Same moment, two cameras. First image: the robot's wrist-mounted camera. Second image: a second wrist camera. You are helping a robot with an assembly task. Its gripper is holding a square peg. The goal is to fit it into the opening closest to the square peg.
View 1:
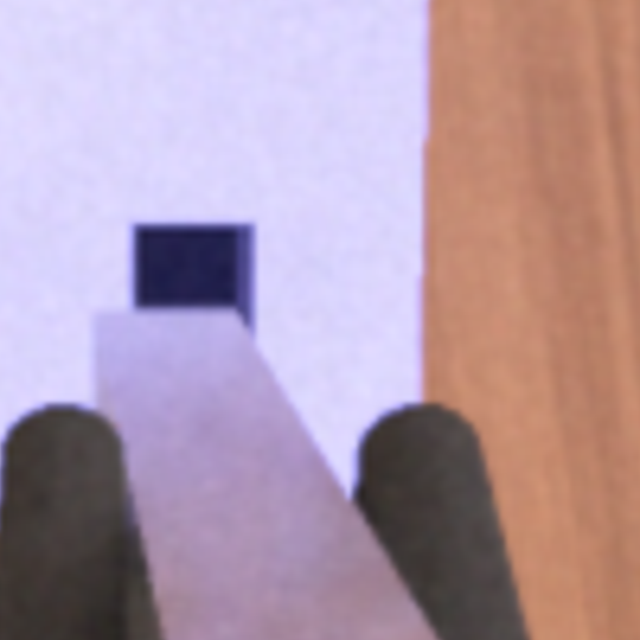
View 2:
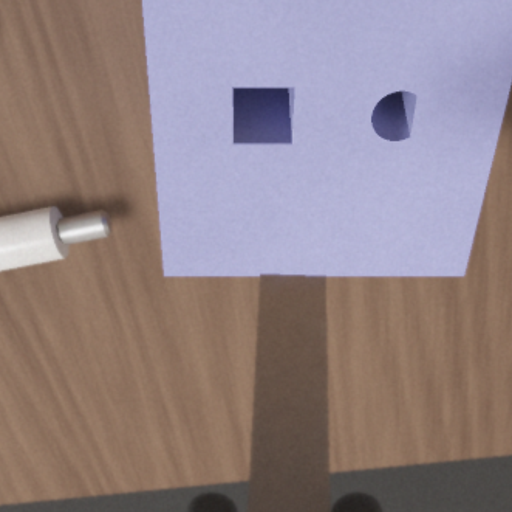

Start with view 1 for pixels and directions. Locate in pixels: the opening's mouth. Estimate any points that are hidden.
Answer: (191, 284)
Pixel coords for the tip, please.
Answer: (163, 380)
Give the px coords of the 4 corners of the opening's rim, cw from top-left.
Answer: (130, 223), (253, 223), (252, 345), (130, 345)
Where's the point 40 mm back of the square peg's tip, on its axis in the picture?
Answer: (233, 581)
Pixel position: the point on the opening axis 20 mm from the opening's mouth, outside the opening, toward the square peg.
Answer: (200, 322)
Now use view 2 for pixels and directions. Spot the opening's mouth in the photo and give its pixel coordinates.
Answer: (263, 116)
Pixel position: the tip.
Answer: (291, 299)
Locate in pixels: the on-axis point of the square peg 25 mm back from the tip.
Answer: (288, 459)
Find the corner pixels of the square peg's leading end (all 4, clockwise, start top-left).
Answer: (259, 272), (326, 274), (321, 325), (258, 323)
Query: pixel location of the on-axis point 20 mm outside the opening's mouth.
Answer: (266, 200)
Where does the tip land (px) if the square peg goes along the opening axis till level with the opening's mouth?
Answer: (281, 114)
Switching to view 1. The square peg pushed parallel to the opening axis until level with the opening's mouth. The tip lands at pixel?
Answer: (154, 290)
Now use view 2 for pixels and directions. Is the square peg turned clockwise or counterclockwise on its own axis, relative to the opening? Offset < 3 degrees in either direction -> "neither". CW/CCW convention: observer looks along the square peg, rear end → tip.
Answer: neither
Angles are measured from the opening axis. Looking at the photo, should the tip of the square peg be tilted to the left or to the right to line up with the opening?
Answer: To the left.
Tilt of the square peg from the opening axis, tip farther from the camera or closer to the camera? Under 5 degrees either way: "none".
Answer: none
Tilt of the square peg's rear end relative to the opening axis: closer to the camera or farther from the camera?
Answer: Closer
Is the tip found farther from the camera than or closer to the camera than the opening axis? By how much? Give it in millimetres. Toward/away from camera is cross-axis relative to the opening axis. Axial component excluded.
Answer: Closer, 0.2 mm
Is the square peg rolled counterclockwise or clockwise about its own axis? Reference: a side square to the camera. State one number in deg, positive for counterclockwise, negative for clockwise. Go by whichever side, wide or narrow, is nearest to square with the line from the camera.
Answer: -1.8
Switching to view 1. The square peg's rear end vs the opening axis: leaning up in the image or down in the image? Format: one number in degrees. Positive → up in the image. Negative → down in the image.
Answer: -1.4
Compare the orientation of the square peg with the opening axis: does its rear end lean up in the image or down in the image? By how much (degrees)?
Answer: Down, 1.4 degrees
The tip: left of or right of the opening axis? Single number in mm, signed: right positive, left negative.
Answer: -2.6
